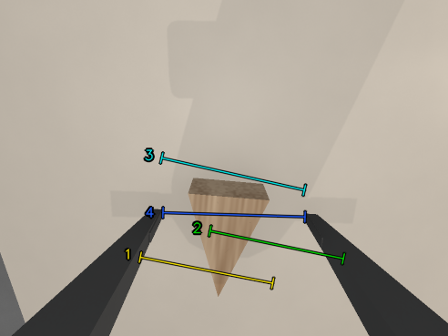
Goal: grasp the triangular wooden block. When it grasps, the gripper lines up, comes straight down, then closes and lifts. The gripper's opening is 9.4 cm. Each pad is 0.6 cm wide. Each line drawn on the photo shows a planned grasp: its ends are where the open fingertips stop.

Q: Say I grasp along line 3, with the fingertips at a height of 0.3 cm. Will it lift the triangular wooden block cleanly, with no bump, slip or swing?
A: No
